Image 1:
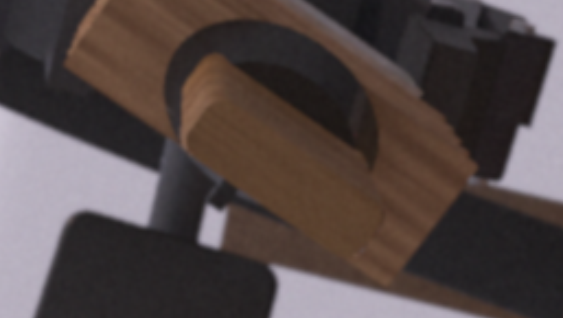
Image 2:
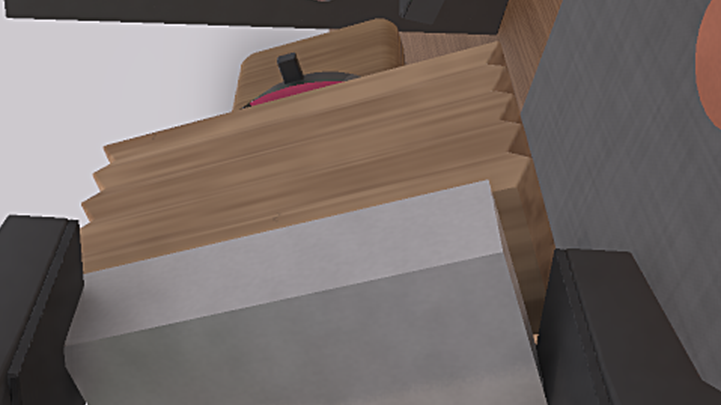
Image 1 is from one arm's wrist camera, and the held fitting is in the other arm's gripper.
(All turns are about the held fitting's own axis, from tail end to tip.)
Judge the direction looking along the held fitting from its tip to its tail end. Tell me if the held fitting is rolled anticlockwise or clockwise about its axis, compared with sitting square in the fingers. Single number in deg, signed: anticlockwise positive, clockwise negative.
-20.1
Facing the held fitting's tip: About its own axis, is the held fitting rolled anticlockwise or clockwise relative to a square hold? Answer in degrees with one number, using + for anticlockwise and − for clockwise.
-20.1
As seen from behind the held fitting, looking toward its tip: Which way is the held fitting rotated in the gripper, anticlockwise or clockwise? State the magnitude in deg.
anticlockwise, 20.1°
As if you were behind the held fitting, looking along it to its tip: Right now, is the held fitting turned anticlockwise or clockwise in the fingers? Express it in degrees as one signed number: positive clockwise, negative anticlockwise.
-20.1
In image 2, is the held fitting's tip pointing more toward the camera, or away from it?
away
